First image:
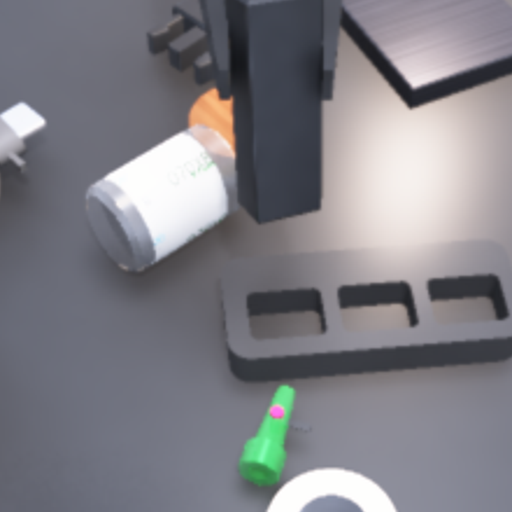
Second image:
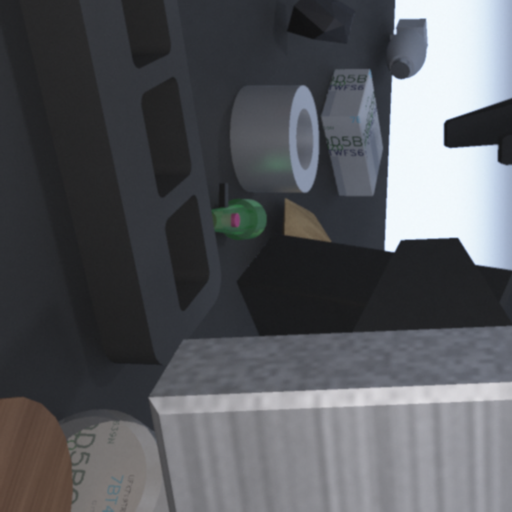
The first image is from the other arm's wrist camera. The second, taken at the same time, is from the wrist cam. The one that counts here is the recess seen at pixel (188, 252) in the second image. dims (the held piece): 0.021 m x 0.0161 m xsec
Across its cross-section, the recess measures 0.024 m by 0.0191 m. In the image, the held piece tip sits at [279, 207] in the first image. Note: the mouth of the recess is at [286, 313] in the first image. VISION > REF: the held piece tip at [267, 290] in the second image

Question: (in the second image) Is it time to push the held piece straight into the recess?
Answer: Not yet. Swing the held piece's back end 7.5° up in the image and 14.9° away from the camera, pivoting on its tip. Turn it 17.1° clockwise, as seen from its back end. Move the held piece 8.4 mm up in the image and 15.8 mm away from the camera. Then guide it straight in.

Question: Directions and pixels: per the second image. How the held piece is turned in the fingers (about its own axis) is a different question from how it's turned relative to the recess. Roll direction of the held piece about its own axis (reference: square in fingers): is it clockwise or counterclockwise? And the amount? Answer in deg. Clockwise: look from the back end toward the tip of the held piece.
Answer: Counterclockwise, 21.3°

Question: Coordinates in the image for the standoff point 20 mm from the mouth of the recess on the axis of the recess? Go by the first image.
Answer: [287, 265]

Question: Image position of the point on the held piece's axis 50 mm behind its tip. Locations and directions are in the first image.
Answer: [273, 13]

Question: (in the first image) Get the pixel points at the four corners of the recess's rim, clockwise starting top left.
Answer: [245, 293], [319, 287], [328, 334], [251, 340]

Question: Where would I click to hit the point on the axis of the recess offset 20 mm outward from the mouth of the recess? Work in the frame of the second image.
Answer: [268, 253]

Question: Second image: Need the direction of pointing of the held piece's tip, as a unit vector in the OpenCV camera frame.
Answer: [-0.92, -0.13, 0.37]

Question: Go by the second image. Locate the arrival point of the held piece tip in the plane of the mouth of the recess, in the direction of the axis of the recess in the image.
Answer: [157, 288]

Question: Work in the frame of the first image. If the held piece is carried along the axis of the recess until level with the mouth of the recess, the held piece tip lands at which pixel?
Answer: [279, 270]

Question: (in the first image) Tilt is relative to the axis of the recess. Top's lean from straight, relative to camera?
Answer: 16.5° away from the camera.

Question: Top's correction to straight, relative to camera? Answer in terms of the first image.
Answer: 16.5° toward the camera.
